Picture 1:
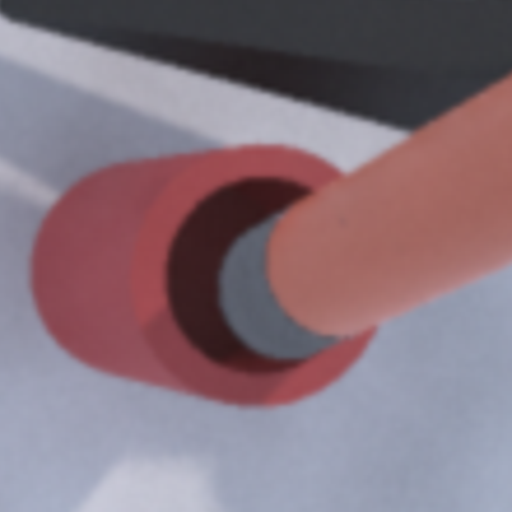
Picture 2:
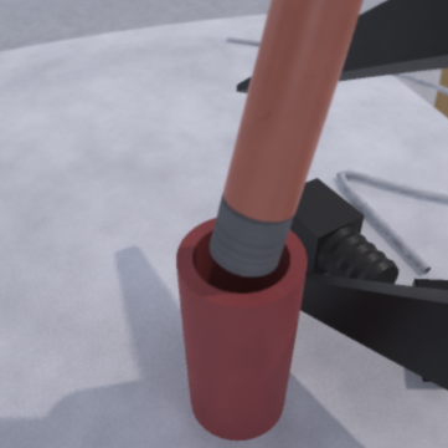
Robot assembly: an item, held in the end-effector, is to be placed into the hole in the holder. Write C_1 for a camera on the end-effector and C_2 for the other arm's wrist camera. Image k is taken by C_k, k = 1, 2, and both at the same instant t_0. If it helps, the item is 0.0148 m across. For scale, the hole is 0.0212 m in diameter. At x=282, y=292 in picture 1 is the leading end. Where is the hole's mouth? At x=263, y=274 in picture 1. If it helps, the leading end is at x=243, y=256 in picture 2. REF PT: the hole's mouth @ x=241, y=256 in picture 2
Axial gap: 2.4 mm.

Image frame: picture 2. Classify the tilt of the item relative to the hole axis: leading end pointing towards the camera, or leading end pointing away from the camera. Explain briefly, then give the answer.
If it were straight, the item would be seen about 45° from end-on
It's seen about 53° from end-on
Its rear end leans 53 - 45 = 8° away from the camera, so its leading end points towards the camera
Final answer: Towards
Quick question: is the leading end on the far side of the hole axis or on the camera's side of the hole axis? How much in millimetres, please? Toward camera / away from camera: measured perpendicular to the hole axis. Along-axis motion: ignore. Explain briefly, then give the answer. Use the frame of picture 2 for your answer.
Picture 2: leading end at x=243, y=256, hole at x=241, y=256
Picture 1: leading end at x=282, y=292, hole at x=263, y=274
Let g be the gap along the axis, d the offset away from picture 2's camera, and s the offset to the right in picture 2
s ≈ 0.3 mm
In picture 2 it looks 0.0 mm out along the axis: 0.71 g + 0.71 d = 0.0
In picture 1 it looks 2.2 mm out along the axis: 0.26 g - 0.56 d + 0.79 s = 2.2
Solving: g = 2.4 mm, d = -2.4 mm
Final answer: Camera's side, 2.4 mm
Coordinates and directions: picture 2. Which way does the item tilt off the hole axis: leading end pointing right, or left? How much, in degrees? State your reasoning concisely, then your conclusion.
Leading end at x=243, y=256
30 mm back along its center line: x=280, y=127
If it were straight, that would be at x=246, y=133
The difference has a component of 34.6 px right
At about 5.63 px/mm, that's 34.6 / 5.63 = 6.1 mm
Its rear end leans asin(6.1 / 30) = 12° that way, so its leading end points left
Final answer: Left, 12°
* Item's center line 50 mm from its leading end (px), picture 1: x=489, y=184
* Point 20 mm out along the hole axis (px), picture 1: x=315, y=277
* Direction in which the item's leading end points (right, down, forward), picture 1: [-0.52, 0.29, 0.80]
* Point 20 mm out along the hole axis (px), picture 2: x=243, y=182
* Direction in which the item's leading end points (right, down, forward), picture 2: [-0.22, 0.85, 0.48]
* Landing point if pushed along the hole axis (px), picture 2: x=242, y=264
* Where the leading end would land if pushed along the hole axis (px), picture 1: x=276, y=291
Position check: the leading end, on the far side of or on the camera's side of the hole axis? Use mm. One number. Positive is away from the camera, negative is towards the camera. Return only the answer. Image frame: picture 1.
+1.6
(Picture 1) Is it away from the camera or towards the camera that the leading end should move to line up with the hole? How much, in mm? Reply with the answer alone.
Towards, 1.6 mm
